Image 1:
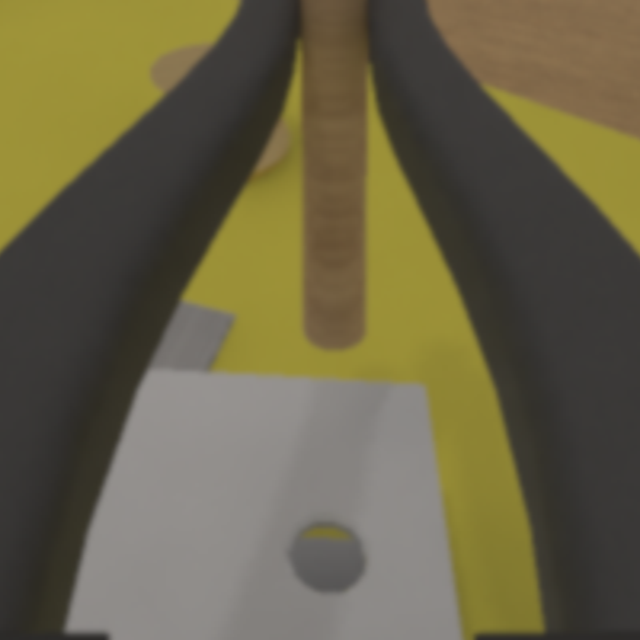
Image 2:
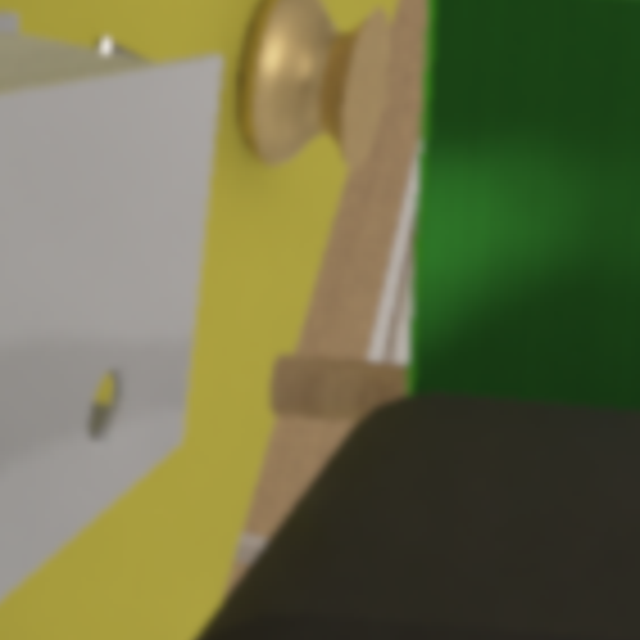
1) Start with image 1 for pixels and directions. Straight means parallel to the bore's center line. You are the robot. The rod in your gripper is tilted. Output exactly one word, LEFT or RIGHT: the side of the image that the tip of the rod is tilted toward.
RIGHT
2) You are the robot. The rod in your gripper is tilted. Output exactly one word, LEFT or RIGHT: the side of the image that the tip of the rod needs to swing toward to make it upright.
LEFT
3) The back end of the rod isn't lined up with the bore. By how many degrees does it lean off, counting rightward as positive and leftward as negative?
-6°
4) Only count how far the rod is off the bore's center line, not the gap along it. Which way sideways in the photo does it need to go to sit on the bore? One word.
right
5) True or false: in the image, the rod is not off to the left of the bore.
False
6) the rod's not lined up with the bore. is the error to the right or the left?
to the left
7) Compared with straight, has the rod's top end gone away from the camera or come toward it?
Away
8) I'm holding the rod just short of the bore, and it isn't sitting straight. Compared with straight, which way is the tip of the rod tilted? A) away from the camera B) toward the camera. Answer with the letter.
B
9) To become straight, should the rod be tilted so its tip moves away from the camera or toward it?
It should be tilted so its tip moves away from the camera.
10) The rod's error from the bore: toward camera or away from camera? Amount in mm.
Away from camera, 18 mm.
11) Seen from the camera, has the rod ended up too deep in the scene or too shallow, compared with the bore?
Too deep
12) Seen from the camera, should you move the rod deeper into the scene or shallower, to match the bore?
Shallower
